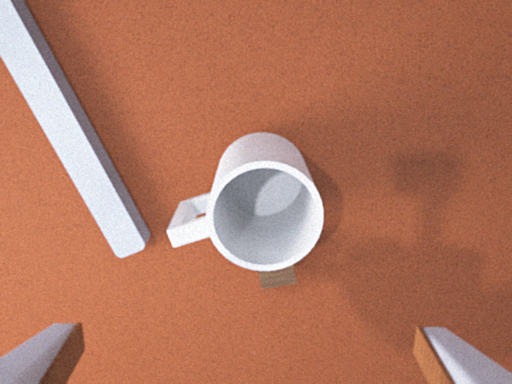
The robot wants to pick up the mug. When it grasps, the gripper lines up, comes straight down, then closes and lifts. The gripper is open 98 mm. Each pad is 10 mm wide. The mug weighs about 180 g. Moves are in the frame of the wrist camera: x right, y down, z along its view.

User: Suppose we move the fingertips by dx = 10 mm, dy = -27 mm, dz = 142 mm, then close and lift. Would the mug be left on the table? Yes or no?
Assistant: No
